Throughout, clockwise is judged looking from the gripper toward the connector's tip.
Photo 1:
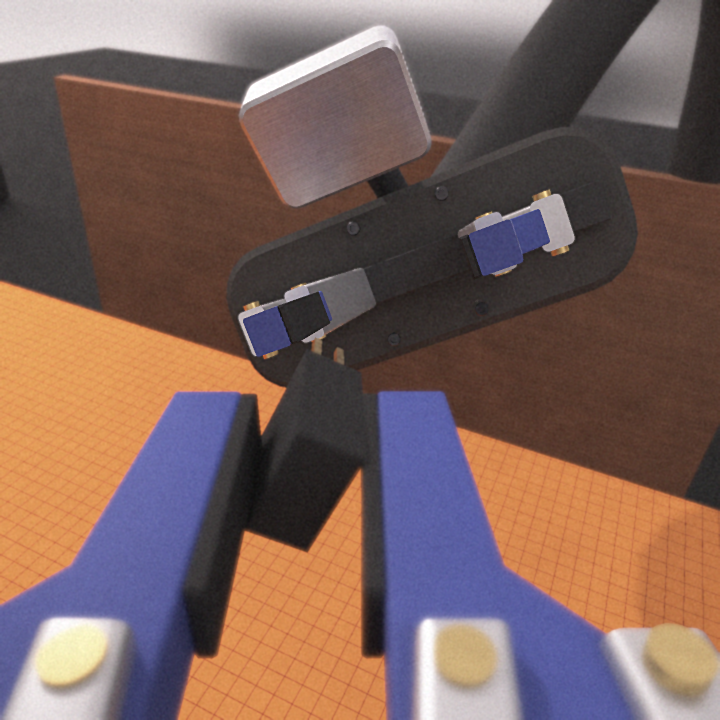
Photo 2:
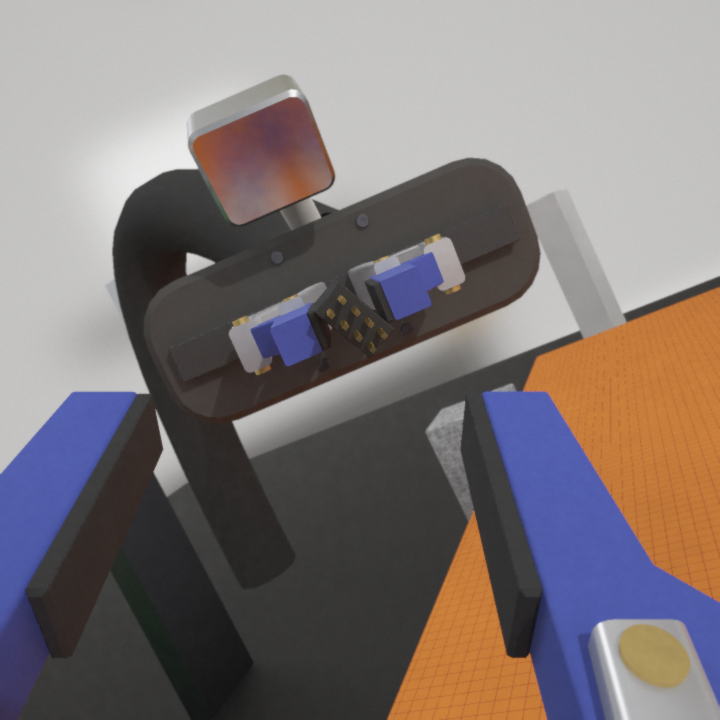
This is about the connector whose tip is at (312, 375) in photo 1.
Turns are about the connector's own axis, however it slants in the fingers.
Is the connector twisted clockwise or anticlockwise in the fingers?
Clockwise
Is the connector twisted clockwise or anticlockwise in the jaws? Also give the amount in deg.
Clockwise, 27°
